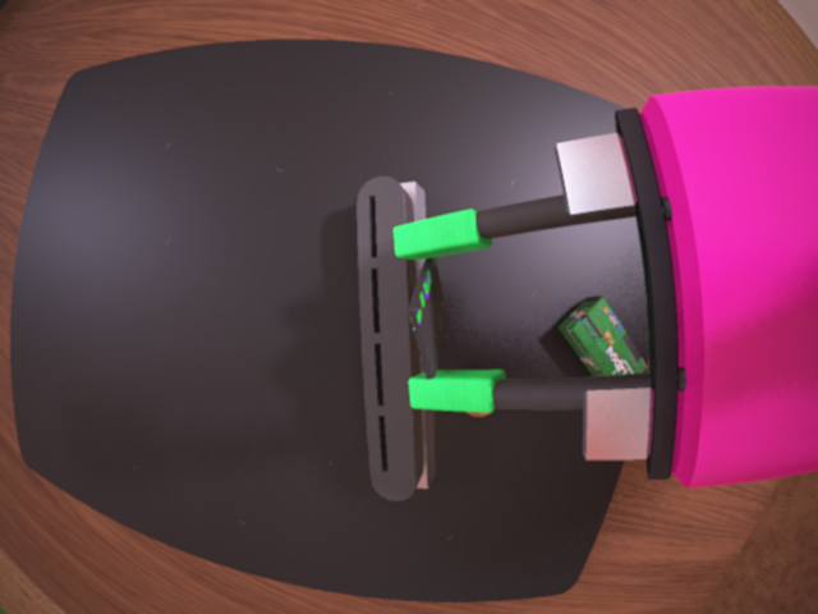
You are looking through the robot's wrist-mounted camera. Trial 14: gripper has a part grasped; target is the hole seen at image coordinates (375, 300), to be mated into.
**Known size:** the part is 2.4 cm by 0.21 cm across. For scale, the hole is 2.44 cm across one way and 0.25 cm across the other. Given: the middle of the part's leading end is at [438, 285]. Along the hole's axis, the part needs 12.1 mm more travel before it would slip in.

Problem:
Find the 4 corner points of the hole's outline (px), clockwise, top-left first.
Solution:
[371, 268], [377, 267], [380, 333], [373, 333]
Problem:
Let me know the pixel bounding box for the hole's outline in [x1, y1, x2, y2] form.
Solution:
[371, 267, 380, 333]
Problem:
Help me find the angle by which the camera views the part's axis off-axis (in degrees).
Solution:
31°
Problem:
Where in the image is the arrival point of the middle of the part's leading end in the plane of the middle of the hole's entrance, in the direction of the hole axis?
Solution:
[443, 286]
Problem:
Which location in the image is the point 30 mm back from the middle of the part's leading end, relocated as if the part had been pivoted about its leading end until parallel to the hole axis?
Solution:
[419, 280]
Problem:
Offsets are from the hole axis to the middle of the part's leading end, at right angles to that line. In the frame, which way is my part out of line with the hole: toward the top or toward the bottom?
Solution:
top
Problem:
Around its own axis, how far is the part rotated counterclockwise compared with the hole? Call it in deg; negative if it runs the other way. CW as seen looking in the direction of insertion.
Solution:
3
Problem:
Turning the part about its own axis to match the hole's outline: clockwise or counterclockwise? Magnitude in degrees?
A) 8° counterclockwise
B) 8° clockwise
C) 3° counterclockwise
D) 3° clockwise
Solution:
D
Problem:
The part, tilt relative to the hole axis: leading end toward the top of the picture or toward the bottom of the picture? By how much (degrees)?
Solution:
up, 32°
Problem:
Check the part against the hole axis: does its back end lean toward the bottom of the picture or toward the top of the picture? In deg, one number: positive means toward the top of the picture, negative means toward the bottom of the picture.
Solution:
-32
